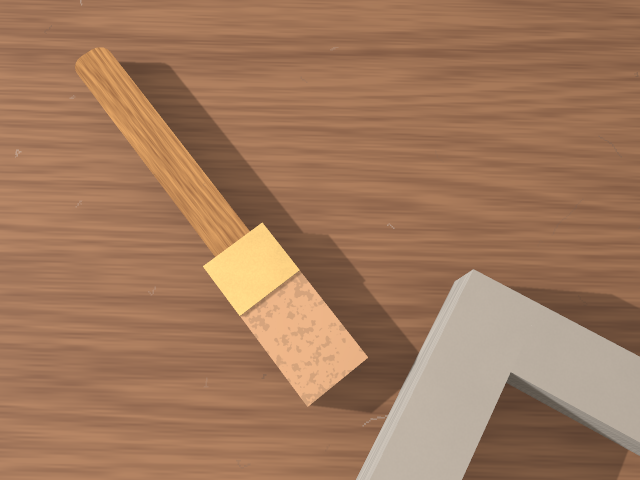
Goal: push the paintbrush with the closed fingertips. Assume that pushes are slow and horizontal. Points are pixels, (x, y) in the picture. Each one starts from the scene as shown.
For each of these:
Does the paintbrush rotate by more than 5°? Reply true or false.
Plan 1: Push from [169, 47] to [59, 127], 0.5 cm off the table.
true
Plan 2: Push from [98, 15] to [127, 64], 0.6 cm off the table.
false
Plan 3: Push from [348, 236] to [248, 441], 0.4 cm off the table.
true
